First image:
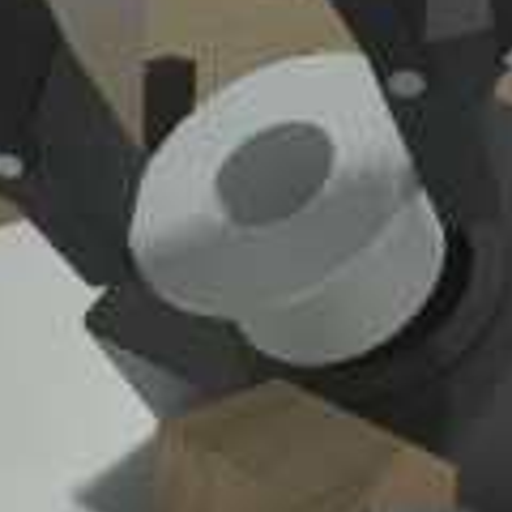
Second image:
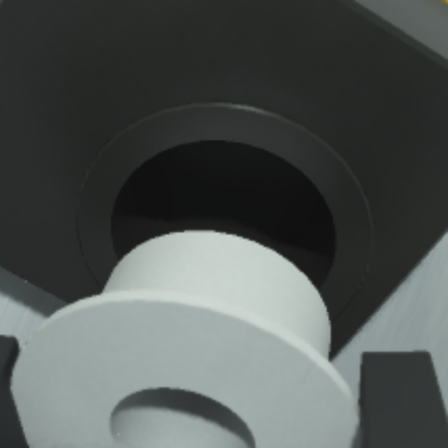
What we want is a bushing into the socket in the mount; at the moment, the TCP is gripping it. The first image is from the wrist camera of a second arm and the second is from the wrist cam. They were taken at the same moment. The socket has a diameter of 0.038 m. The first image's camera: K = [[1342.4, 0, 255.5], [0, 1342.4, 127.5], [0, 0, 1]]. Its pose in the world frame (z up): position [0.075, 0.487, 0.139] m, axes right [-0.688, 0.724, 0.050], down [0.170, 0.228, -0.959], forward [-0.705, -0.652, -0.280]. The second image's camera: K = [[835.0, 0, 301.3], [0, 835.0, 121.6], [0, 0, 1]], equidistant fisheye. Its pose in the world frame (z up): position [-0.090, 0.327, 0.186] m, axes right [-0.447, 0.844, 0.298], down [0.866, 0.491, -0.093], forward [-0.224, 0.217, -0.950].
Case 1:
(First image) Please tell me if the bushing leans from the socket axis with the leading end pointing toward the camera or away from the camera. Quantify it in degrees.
Toward, 2°
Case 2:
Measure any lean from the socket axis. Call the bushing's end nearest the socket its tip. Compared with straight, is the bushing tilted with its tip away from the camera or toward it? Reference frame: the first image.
It's tilted with its tip toward the camera.
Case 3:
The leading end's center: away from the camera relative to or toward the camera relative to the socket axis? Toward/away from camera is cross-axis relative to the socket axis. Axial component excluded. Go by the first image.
Toward
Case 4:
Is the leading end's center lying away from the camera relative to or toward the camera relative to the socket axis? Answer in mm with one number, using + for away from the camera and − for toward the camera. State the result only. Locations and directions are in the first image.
-7.1
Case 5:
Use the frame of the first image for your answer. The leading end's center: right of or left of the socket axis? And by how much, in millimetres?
Left, 3.6 mm
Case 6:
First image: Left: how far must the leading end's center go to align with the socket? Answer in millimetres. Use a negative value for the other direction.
-3.6
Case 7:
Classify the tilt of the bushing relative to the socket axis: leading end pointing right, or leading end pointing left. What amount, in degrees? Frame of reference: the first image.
Right, 4°
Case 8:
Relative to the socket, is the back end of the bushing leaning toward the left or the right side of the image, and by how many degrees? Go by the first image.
Toward the left side, 4 degrees
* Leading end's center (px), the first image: (337,267)
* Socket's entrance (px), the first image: (366,275)
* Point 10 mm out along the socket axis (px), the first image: (347,240)
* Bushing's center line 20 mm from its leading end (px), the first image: (285,191)
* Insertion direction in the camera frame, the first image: [0.37, 0.67, 0.65]
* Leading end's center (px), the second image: (214,326)
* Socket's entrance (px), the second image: (222,241)
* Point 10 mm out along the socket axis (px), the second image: (215,277)
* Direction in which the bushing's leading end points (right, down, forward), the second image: [0.10, -0.44, 0.89]
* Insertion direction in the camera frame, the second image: [0.03, -0.44, 0.90]
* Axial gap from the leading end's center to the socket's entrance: 12.8 mm
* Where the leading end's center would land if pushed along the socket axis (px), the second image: (223,278)
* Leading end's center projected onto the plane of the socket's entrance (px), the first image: (363,313)
